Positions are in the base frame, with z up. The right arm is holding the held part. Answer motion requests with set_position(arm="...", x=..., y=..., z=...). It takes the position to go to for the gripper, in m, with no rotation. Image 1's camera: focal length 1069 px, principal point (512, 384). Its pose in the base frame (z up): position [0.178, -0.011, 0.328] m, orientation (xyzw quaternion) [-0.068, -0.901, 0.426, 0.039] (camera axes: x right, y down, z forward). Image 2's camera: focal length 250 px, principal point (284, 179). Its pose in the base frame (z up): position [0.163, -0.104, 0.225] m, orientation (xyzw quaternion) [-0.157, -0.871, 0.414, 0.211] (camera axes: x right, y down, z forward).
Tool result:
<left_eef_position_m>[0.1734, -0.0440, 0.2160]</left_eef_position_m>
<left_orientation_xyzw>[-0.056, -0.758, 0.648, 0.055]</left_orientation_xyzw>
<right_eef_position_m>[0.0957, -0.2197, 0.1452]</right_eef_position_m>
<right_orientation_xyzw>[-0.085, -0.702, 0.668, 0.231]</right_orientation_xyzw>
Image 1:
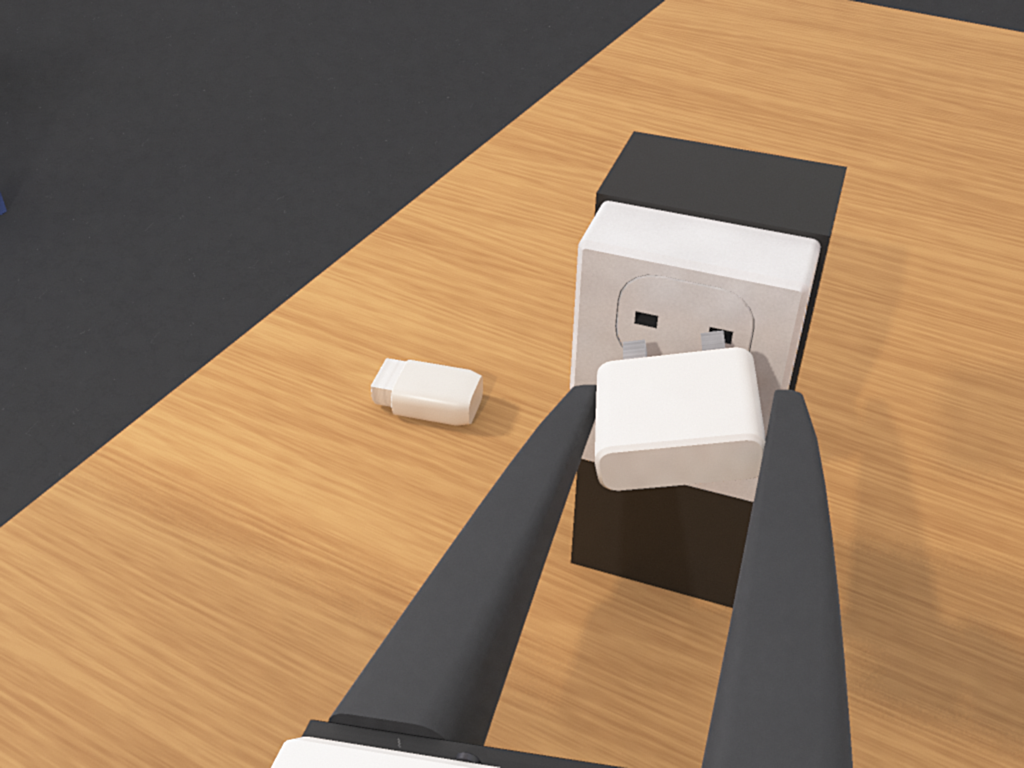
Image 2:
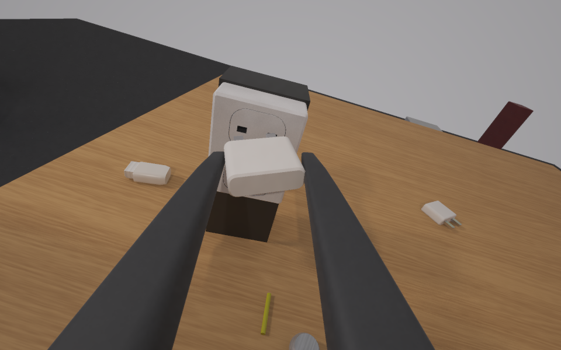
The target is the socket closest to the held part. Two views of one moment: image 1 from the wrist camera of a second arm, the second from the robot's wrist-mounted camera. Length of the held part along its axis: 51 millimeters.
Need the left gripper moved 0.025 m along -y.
set_position(arm="left", x=0.1734, y=-0.0690, z=0.2160)
